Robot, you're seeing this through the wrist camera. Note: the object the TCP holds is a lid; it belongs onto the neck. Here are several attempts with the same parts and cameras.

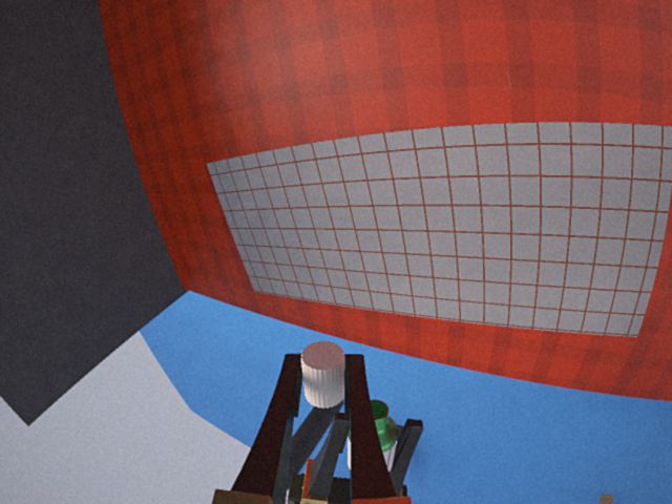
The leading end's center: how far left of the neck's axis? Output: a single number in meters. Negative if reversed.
0.0249
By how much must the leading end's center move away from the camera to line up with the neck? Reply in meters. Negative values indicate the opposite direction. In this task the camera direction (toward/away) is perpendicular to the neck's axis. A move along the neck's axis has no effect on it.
-0.0015
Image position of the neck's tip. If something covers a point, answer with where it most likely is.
(375, 409)

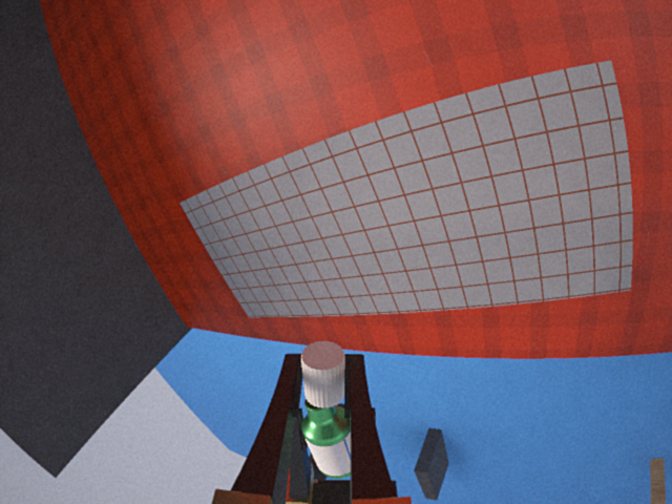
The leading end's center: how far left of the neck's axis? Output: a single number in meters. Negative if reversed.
-0.0045
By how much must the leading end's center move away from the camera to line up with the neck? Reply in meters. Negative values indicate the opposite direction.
0.0037
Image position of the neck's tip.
(317, 400)

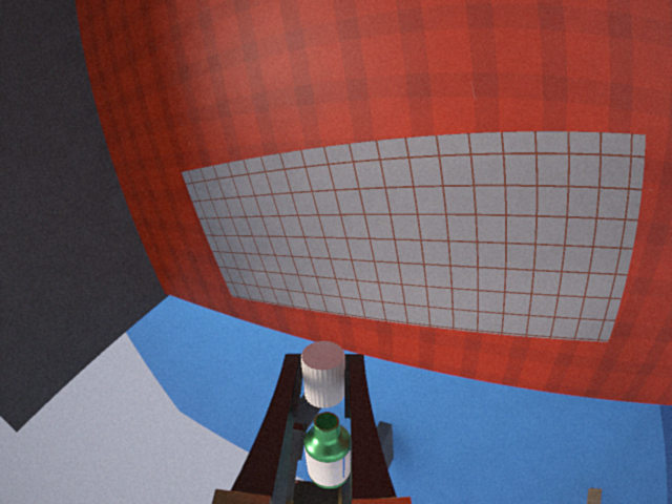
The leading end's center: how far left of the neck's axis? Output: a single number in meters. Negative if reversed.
0.0000
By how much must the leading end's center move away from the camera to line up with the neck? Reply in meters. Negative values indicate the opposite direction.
0.0000
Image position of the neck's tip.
(326, 421)

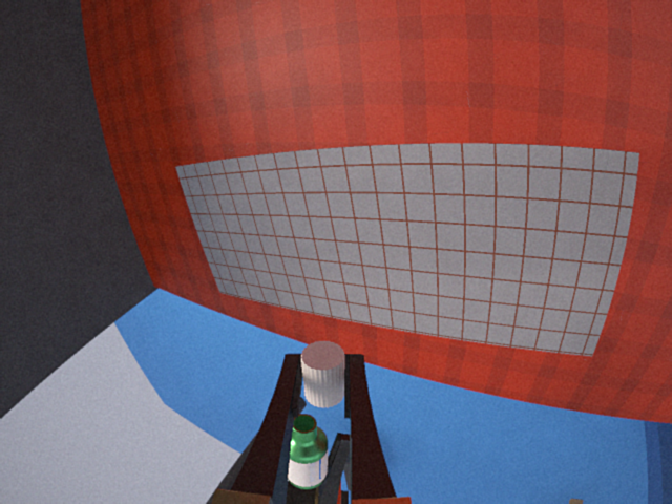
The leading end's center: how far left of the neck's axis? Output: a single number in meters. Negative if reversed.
-0.0107
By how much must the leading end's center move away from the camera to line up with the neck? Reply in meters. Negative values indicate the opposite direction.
0.0008
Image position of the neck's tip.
(304, 423)
